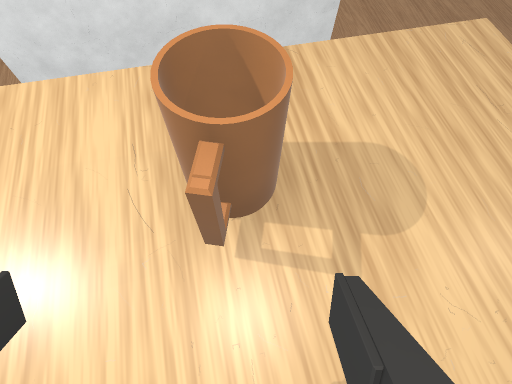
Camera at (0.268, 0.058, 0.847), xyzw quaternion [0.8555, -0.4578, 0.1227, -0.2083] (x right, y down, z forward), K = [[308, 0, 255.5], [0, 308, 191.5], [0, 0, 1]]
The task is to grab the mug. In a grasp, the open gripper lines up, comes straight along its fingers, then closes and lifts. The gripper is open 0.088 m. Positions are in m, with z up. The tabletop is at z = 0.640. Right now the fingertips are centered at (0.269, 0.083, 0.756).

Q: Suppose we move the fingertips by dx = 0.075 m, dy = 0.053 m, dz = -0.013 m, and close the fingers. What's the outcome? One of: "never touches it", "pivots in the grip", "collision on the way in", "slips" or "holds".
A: slips

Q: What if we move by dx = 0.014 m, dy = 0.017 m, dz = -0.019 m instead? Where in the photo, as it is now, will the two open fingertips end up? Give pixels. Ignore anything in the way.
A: (57, 244) and (295, 246)

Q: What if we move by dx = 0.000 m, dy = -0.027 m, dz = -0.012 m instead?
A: (105, 356) and (402, 356)

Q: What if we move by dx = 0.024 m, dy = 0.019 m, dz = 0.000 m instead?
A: (44, 199) and (312, 201)

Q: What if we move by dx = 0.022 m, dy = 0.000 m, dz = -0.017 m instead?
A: (103, 250) and (348, 251)

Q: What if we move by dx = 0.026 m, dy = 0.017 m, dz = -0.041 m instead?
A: (105, 238) and (301, 240)

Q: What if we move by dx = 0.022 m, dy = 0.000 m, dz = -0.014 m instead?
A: (99, 249) and (349, 251)

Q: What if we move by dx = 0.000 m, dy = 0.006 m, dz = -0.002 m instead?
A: (11, 286) and (312, 287)

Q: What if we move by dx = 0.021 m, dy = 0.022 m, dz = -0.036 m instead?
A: (83, 238) and (287, 239)
